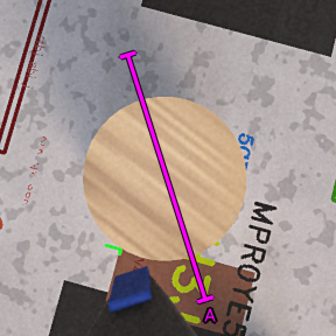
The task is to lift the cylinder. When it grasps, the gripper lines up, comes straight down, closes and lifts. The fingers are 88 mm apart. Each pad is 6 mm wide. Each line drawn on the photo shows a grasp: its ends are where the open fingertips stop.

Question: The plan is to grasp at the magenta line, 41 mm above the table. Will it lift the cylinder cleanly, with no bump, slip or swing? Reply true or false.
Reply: true
